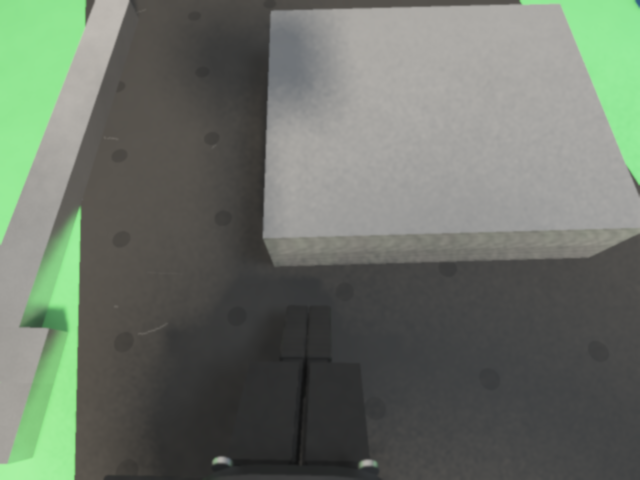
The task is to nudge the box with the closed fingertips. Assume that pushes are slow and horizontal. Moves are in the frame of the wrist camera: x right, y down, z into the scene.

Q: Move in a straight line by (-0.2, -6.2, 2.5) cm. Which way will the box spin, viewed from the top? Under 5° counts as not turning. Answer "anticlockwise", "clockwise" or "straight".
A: clockwise

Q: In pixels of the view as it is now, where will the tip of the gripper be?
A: (306, 189)

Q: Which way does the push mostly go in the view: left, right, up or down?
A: up

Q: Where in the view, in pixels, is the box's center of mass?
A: (423, 129)
